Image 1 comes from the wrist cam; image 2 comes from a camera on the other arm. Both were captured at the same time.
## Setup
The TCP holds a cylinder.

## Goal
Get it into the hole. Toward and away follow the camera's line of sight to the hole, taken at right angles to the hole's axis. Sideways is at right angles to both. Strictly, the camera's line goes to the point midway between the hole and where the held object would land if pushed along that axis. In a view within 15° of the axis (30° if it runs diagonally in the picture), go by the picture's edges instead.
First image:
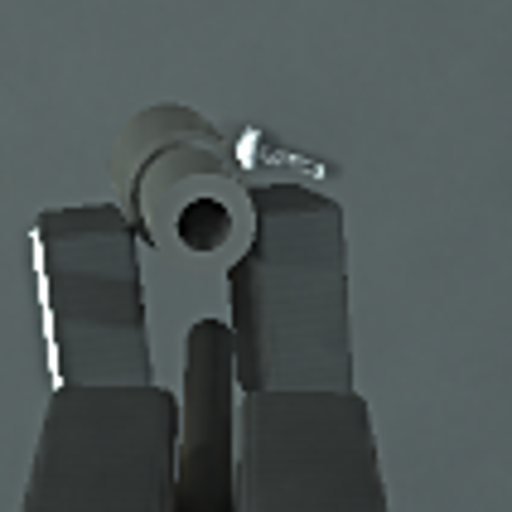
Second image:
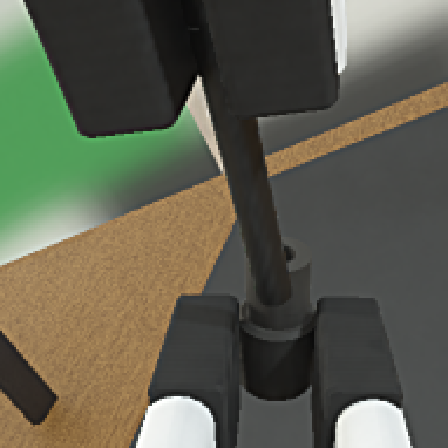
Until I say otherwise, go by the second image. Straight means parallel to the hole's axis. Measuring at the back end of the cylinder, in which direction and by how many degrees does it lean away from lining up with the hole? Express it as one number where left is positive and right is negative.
+10.7°
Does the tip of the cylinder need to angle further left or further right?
Further left
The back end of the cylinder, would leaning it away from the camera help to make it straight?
Yes
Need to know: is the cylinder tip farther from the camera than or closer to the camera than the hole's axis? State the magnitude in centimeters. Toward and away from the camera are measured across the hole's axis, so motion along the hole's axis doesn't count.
closer, 1.07 cm
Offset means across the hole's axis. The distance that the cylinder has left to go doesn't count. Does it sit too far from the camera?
No.
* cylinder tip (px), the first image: (210, 339)
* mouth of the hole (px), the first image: (204, 225)
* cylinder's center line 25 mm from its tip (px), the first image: (206, 482)
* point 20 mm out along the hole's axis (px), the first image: (247, 299)
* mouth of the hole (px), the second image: (278, 253)
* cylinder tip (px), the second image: (275, 296)
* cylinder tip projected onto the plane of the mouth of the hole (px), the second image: (275, 299)
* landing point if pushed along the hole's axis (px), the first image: (209, 337)
